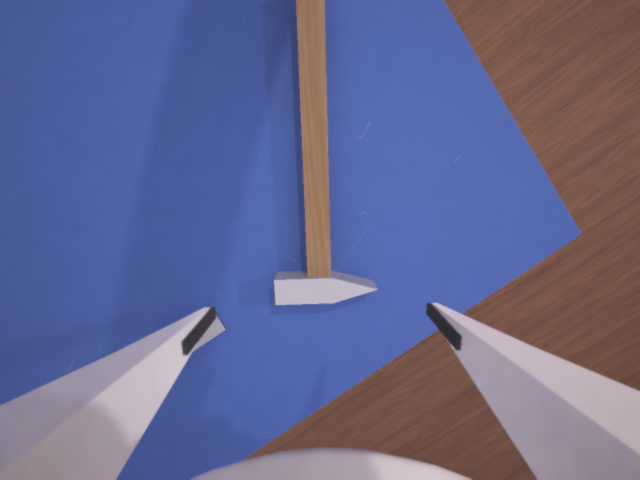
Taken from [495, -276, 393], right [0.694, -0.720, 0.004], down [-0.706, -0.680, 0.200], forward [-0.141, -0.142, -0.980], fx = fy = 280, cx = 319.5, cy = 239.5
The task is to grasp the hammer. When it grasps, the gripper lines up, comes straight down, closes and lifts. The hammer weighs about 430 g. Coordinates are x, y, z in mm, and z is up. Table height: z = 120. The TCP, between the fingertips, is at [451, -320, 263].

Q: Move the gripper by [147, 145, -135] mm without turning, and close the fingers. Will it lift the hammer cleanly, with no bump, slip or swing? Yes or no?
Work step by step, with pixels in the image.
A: Open fingertips: [253, 6] and [380, 4]
Their height above the table: 7 mm
Way in: clear.
The fingers overlap it by 11 mm from their tips.
Width at the pads: 21 mm
Once gripped, the pads press on it head-on.
Weight: about 430 g
Center of mass: [316, 268], 225 mm horizontally from the middle of where it's gripped
That's more twist than the pads can resist.
Answer: No
